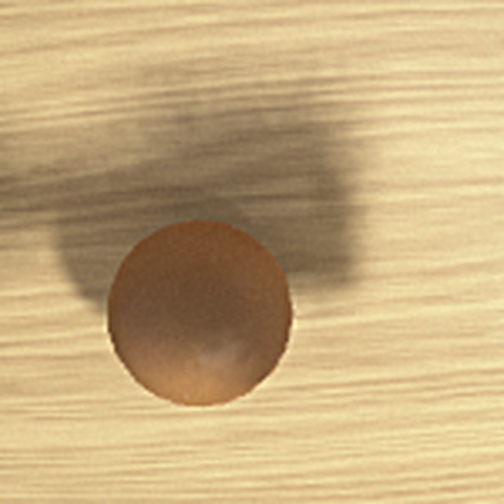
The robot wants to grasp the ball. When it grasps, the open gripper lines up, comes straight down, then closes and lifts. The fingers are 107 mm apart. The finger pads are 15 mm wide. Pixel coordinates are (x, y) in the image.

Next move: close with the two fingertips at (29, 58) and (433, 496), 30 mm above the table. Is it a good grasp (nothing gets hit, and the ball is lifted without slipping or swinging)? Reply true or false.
false
